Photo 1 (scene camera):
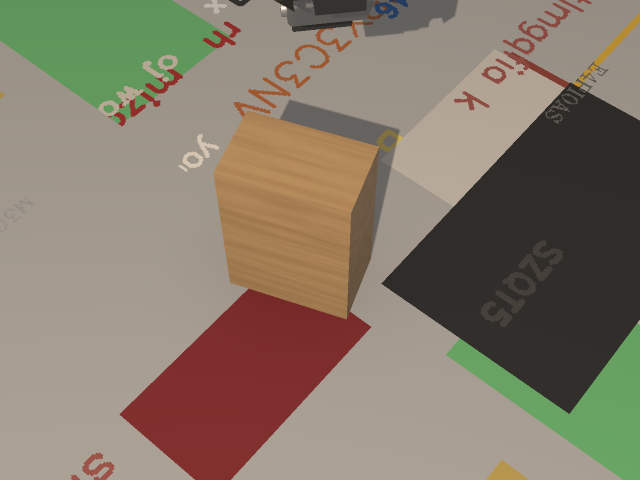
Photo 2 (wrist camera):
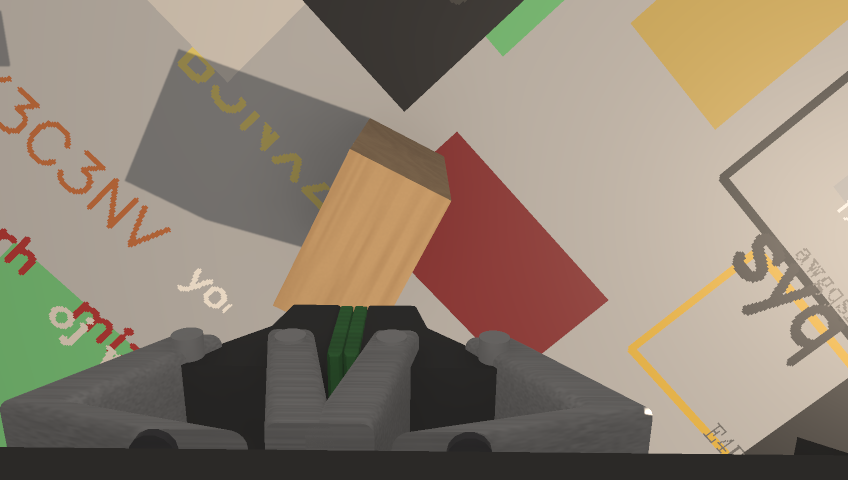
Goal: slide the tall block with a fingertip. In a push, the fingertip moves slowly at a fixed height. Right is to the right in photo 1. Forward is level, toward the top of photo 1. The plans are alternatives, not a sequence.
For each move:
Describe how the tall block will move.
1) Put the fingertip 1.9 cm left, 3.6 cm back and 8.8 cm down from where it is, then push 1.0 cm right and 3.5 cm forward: It starts to tip over.
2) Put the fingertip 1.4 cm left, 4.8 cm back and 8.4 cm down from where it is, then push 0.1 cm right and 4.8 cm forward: It starts to tip over.
